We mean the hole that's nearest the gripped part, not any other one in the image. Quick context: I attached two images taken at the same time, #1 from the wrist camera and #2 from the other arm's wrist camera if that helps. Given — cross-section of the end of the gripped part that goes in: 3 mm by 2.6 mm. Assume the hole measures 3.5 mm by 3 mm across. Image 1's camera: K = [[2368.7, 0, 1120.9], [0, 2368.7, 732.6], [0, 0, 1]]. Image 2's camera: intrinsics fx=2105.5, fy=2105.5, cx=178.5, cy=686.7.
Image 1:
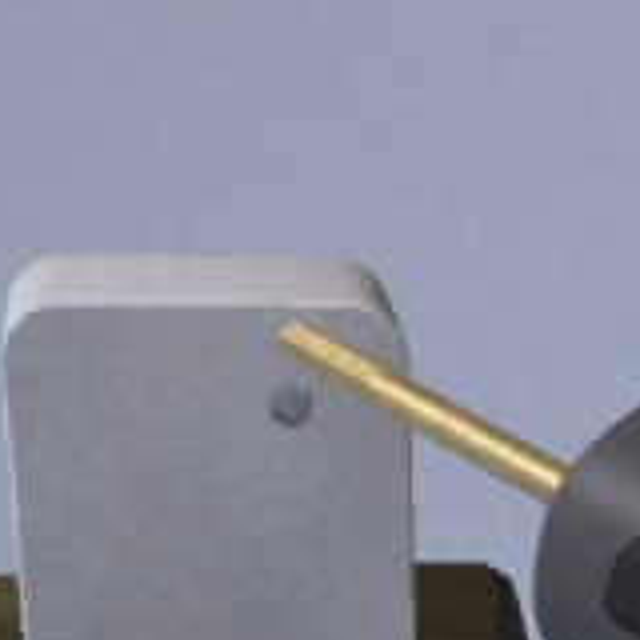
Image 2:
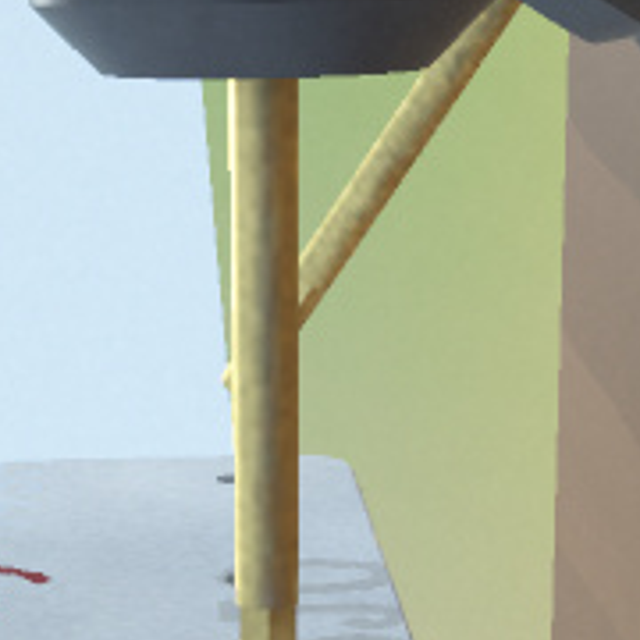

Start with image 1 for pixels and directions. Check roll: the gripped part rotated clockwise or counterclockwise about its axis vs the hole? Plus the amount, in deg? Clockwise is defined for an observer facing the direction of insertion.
5 degrees counterclockwise
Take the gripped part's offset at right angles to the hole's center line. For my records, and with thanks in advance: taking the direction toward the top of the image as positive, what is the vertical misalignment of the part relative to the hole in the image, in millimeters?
+6.4 mm
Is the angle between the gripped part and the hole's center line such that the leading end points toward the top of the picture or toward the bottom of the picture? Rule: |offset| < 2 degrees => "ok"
up
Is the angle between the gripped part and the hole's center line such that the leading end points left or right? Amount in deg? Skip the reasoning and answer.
32 degrees left
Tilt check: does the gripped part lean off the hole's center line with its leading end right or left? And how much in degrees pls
32 degrees left
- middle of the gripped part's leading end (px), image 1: (293, 339)
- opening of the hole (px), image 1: (291, 407)
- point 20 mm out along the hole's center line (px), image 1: (309, 485)
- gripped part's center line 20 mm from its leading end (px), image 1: (477, 441)
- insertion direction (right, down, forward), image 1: [-0.36, -0.38, 0.85]
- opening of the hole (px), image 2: (237, 478)
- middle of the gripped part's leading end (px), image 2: (235, 390)
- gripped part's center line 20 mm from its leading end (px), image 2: (388, 162)
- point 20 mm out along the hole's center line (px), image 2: (234, 196)
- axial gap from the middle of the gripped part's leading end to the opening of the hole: 5.2 mm
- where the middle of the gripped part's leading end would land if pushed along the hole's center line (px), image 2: (236, 459)
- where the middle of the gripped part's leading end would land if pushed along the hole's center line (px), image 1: (289, 322)
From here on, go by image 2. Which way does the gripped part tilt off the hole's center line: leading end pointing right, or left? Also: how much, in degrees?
33 degrees left
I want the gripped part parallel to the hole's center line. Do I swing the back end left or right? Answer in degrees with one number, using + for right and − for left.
-33
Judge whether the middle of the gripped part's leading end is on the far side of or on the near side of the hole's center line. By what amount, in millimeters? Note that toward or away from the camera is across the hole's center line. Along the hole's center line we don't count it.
6.4 mm to the far side
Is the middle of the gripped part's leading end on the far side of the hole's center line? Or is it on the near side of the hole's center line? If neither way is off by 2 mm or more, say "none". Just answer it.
far side
